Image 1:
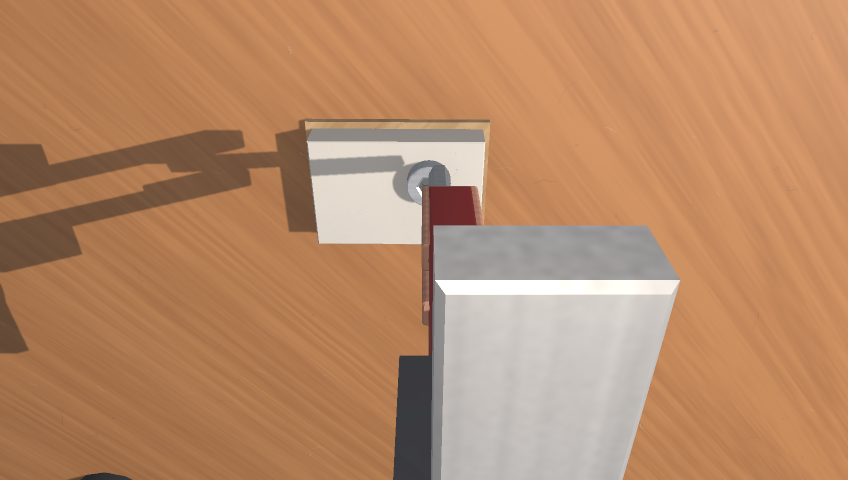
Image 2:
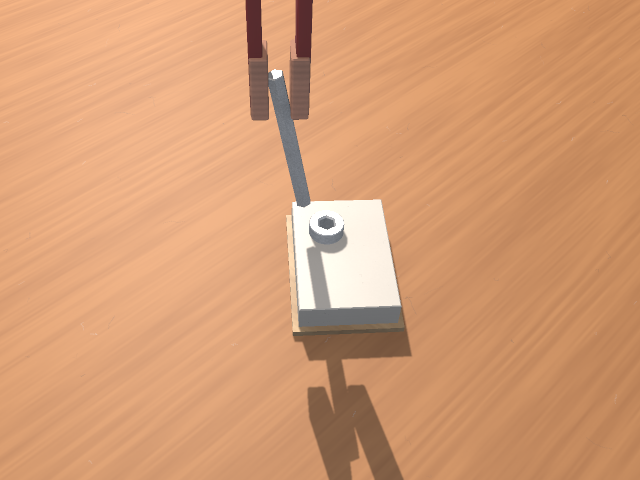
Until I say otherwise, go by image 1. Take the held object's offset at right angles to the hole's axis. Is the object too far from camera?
No
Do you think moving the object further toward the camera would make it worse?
Yes
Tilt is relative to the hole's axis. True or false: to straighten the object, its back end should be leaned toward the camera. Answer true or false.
false
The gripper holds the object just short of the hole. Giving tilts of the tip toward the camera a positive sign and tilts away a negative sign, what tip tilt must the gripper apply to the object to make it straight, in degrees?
+10°
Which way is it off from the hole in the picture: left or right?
Right
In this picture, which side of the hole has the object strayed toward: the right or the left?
It has strayed toward the right.
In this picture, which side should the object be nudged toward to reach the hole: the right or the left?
It should be nudged toward the left.
